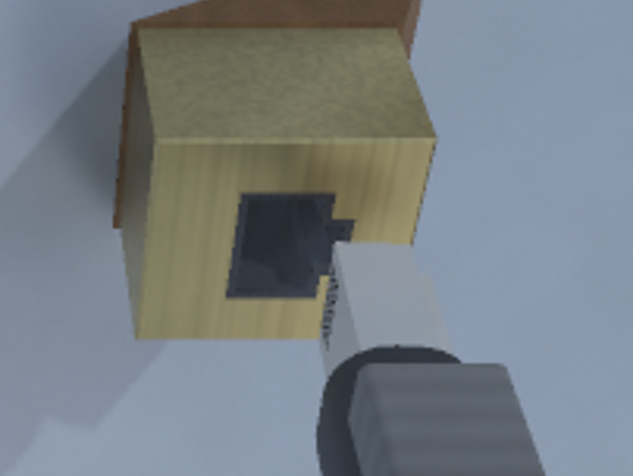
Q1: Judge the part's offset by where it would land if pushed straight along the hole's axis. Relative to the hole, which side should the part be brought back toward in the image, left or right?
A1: Left

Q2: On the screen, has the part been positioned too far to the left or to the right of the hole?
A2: It has been positioned too far to the right.

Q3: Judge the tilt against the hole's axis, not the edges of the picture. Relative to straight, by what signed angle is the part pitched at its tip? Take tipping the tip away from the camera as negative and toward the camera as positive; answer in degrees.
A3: -5°
